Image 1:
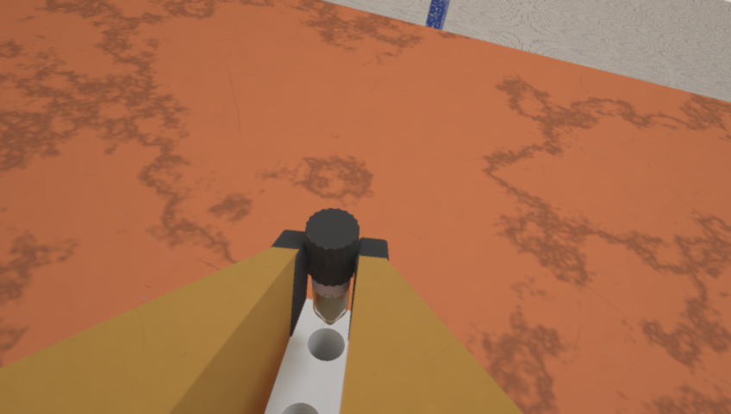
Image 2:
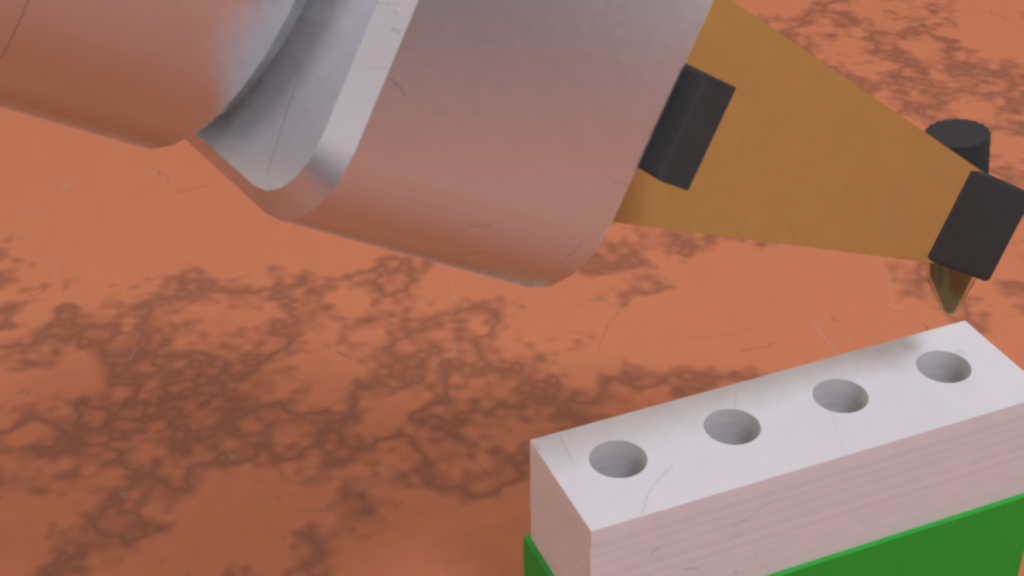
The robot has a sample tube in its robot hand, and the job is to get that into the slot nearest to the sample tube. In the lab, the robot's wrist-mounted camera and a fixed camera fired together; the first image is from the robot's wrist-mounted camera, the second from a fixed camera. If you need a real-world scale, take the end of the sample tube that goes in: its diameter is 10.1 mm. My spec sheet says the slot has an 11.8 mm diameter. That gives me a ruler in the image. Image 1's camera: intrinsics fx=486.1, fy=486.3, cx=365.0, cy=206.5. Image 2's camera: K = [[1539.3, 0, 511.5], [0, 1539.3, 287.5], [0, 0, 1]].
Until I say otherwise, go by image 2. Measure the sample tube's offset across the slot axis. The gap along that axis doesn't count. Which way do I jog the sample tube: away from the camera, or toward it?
away

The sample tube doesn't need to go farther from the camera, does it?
Yes, it does.

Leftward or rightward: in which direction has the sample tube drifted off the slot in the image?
Leftward

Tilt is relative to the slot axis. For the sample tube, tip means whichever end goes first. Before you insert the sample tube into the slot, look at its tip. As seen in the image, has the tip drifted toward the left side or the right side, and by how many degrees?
The right side, 6 degrees

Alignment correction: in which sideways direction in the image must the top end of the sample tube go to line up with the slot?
Right

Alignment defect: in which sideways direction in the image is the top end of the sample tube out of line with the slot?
Left
